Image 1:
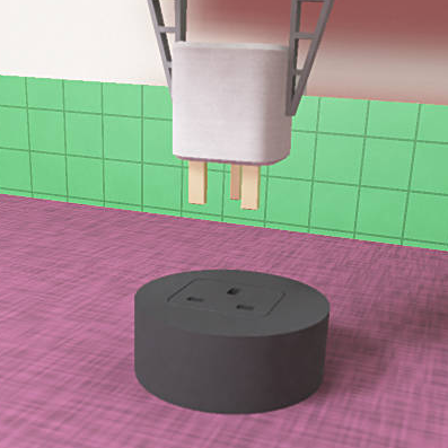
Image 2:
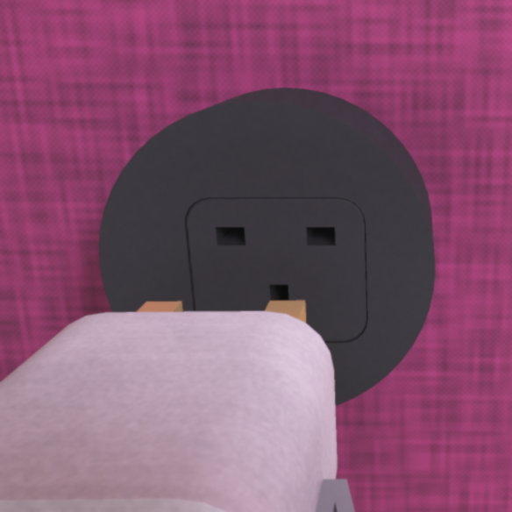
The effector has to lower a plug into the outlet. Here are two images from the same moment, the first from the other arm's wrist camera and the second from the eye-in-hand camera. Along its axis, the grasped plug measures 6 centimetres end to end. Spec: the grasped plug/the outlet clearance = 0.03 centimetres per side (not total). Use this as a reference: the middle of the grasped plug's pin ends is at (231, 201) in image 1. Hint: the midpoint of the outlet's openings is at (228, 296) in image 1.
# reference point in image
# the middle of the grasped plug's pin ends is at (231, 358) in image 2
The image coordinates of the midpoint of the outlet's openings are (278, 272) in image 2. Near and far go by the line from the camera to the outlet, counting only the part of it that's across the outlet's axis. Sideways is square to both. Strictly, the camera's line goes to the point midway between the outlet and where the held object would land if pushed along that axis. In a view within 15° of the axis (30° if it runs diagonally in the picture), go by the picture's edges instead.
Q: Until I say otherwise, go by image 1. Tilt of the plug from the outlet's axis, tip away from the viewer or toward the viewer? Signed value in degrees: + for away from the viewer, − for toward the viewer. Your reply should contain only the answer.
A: 1
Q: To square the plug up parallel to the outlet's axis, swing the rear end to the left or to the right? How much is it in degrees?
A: Right, 1°
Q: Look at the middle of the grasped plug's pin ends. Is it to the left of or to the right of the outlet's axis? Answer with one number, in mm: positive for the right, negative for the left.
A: -0.2
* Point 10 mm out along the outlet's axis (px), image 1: (229, 274)
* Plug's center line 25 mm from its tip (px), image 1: (233, 139)
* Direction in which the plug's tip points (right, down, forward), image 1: [-0.03, 0.94, 0.33]
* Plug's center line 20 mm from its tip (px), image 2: (195, 422)
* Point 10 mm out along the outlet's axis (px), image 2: (268, 289)
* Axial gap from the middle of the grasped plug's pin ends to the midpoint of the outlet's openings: 41.1 mm
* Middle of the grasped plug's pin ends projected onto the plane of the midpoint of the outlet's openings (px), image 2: (279, 272)
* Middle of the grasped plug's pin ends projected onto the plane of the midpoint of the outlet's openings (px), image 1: (227, 296)
